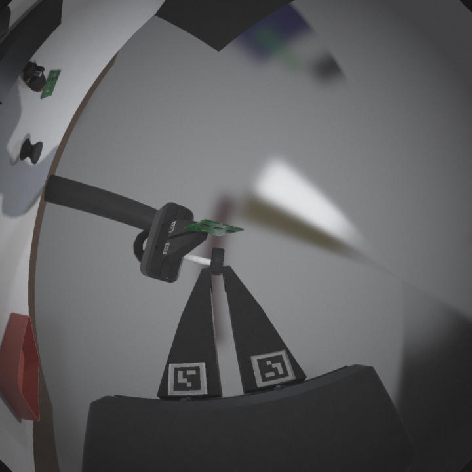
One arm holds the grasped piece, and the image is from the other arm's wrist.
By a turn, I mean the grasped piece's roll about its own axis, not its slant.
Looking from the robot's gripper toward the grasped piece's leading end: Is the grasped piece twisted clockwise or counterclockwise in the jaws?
clockwise

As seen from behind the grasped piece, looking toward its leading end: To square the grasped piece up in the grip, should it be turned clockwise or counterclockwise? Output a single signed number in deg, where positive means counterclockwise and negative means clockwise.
9
